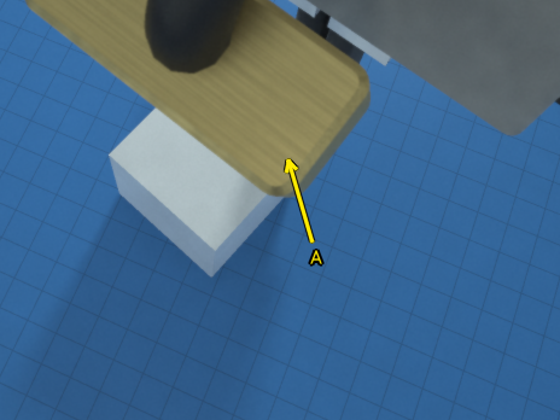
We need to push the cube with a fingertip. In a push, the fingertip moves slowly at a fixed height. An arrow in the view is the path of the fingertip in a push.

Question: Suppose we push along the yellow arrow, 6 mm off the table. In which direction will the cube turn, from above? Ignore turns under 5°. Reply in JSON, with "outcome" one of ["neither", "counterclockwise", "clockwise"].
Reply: {"outcome": "counterclockwise"}

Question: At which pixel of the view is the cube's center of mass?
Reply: (208, 171)

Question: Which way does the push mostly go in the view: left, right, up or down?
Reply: up

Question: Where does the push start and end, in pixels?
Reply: From (312, 241) to (288, 160)
